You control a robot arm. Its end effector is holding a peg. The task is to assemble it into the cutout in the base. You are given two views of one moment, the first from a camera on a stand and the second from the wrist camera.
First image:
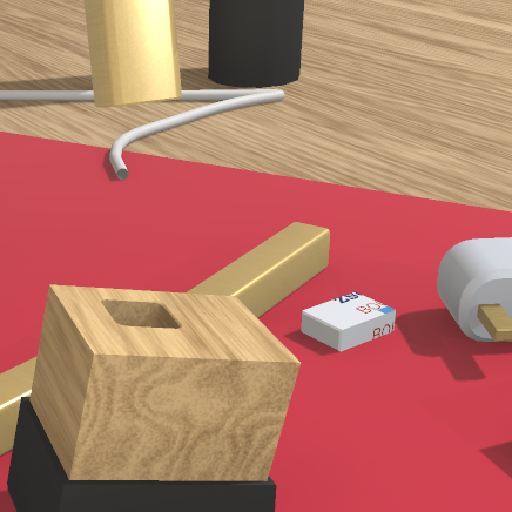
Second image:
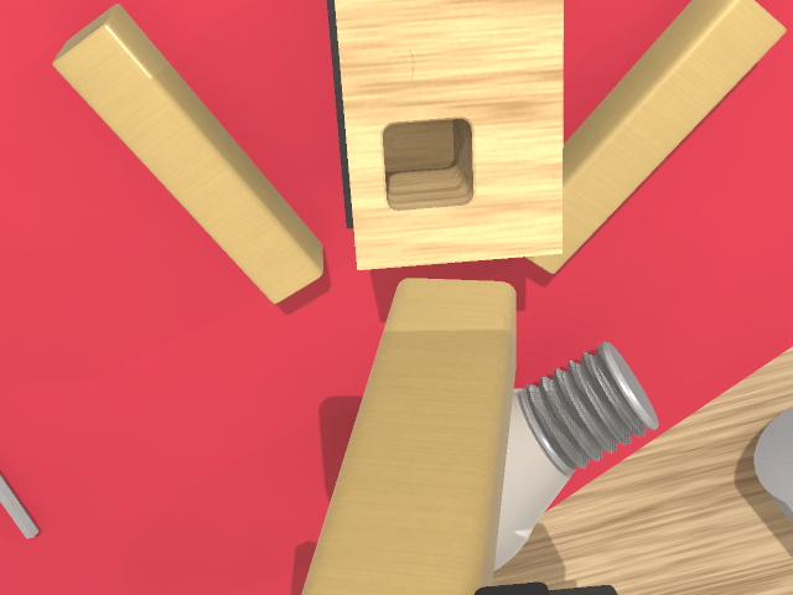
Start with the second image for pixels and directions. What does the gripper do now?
Swing the peg's rear end 18° right and 8° closer to the camera, pivoting on its leading end. Shift the peg 4 mm right and 9 mm closer to the camera. Then slide it straight in.
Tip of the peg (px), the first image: [137, 103]
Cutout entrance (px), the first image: [140, 312]
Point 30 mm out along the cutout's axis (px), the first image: [167, 186]
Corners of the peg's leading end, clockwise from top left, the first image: [95, 107], [158, 99], [182, 98], [115, 106]
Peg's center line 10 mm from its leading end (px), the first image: [133, 53]
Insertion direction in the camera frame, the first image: [-0.17, 0.88, 0.45]
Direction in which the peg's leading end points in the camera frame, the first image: [0.11, 0.95, 0.29]
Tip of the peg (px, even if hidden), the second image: [457, 326]
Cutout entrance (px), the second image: [429, 166]
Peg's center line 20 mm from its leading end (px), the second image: [436, 431]
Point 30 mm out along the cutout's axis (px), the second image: [449, 215]
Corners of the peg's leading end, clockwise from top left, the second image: [399, 278], [513, 282], [513, 371], [407, 365]
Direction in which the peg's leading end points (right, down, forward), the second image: [0.18, -0.57, 0.80]
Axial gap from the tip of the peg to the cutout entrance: 47 mm
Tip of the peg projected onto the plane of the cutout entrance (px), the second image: [424, 221]
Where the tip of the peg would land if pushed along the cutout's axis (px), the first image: [98, 308]
